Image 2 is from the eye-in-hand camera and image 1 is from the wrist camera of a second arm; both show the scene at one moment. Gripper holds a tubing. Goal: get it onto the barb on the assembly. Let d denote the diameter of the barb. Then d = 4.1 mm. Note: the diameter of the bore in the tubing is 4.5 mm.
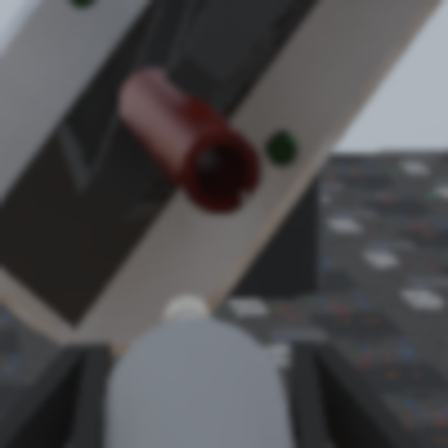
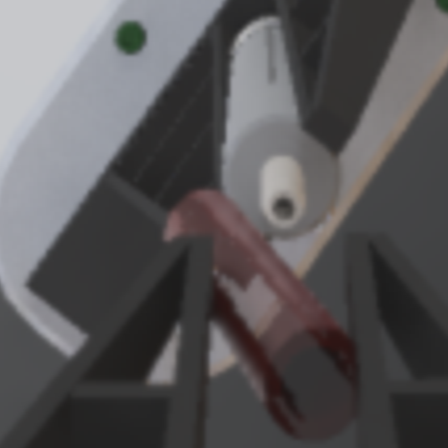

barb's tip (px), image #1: [186, 317]
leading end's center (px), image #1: [222, 172]
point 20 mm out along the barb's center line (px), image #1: [178, 216]
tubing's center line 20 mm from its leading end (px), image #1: [183, 134]
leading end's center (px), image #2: [204, 231]
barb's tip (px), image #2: [283, 209]
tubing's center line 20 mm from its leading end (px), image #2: [252, 295]
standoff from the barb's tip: 12.6 mm
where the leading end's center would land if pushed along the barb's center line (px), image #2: [208, 197]
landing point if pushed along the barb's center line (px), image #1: [231, 232]
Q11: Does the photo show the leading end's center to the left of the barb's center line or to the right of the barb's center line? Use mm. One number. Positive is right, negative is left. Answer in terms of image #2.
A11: -6.8
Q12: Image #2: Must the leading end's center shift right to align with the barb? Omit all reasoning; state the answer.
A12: yes
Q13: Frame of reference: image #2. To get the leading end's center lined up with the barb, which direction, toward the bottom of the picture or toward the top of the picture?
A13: down
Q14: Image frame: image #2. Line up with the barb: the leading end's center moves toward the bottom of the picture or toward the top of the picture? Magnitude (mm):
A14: 1.0 mm down
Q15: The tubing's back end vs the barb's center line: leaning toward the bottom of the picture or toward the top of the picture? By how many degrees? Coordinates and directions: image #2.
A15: 0 degrees
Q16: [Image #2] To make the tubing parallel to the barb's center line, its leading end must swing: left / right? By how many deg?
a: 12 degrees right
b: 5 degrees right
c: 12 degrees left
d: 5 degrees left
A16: a
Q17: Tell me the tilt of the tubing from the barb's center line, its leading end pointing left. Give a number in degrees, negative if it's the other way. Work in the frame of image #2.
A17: +12
